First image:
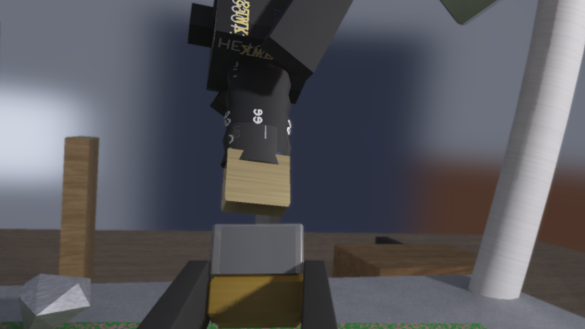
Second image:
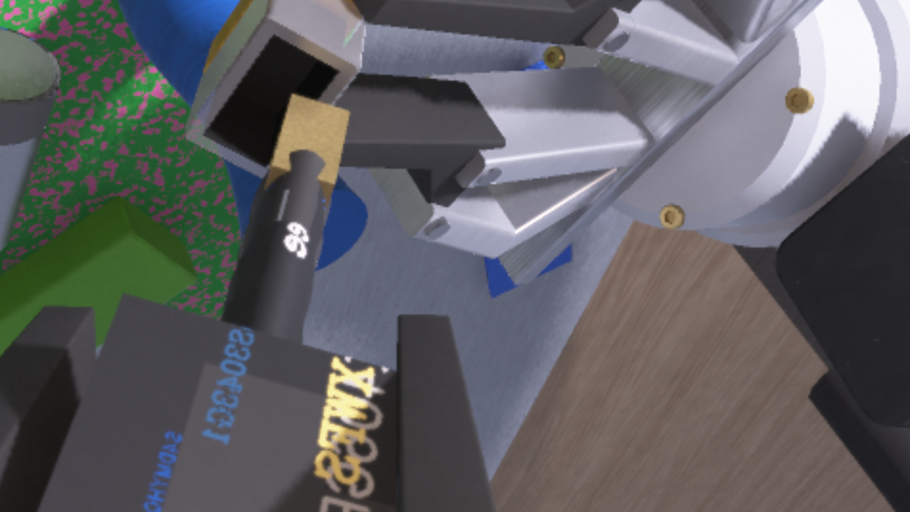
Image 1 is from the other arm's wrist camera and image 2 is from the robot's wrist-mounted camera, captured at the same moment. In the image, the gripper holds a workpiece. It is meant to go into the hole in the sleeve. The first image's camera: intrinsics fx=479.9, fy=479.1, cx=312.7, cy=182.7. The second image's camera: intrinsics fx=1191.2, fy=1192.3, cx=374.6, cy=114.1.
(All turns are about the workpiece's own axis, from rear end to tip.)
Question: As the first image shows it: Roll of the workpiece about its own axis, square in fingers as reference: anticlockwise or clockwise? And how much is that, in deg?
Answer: 16.2° anticlockwise

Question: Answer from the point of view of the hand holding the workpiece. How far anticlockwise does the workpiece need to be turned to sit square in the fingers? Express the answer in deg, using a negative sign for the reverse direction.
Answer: 16.2
